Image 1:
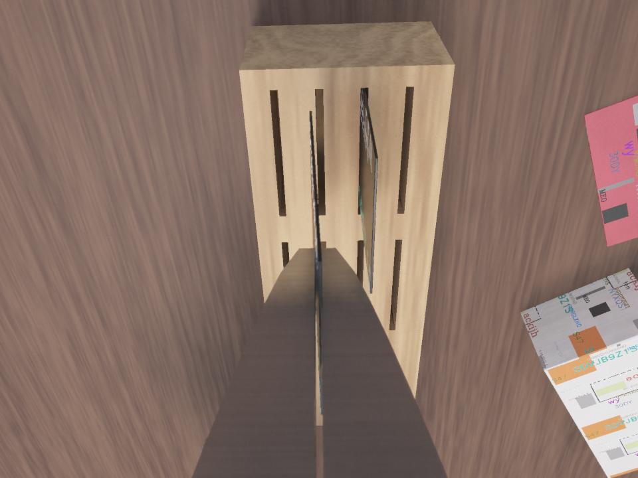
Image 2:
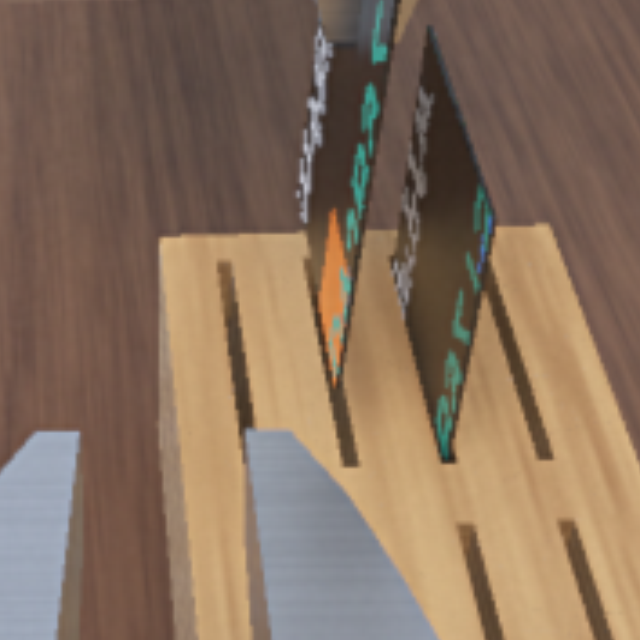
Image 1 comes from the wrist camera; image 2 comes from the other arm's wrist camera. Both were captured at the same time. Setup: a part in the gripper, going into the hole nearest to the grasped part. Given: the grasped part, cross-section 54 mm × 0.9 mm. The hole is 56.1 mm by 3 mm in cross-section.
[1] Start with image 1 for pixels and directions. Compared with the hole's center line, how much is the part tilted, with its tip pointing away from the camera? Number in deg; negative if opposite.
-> 1
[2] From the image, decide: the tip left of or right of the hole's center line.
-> Left
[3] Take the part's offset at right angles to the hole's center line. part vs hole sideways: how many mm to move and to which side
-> 3.4 mm, right
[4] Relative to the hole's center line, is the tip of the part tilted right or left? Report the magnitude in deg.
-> Left, 2°
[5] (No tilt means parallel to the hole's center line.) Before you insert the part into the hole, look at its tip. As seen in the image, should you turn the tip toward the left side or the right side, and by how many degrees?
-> The right side, 2 degrees
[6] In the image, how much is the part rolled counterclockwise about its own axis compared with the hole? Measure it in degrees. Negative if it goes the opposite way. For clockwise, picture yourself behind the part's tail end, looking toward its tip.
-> -1
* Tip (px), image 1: [312, 179]
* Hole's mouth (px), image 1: [320, 156]
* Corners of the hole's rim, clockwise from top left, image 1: [314, 89], [323, 88], [325, 215], [318, 215]
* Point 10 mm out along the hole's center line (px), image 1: [320, 169]
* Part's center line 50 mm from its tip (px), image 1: [316, 260]
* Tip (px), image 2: [317, 284]
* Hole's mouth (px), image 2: [329, 355]
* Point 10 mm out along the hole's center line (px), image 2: [333, 313]
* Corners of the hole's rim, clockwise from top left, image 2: [302, 257], [317, 257], [360, 466], [342, 467]
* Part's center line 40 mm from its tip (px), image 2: [344, 86]
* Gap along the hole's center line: 16.9 mm
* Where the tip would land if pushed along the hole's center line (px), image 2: [310, 356]
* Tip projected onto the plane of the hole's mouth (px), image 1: [312, 157]
